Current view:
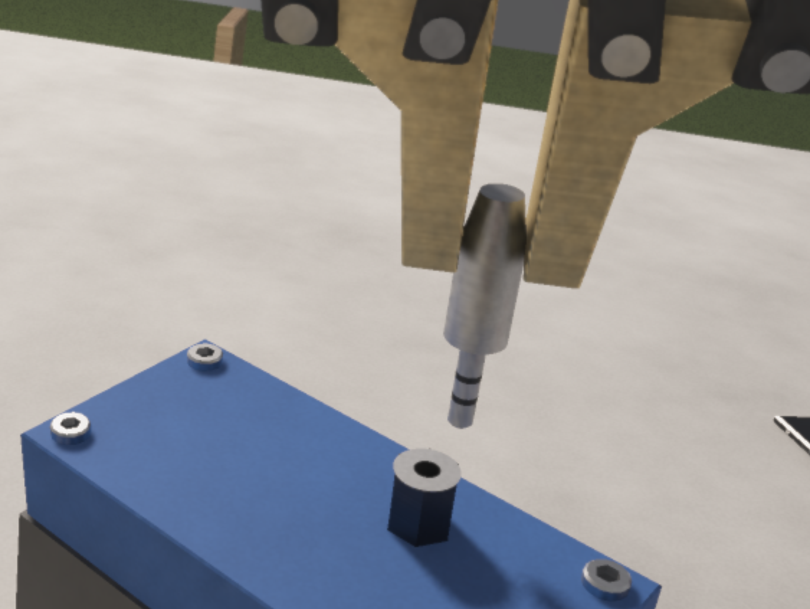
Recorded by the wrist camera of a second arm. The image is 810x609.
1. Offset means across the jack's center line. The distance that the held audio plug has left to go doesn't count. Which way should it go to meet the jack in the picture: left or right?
Left

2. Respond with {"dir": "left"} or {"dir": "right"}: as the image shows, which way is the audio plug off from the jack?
{"dir": "right"}

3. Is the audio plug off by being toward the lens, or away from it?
Away from the lens, 6.1 mm.

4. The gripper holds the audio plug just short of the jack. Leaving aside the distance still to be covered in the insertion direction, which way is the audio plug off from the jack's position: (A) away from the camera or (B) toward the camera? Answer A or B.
A
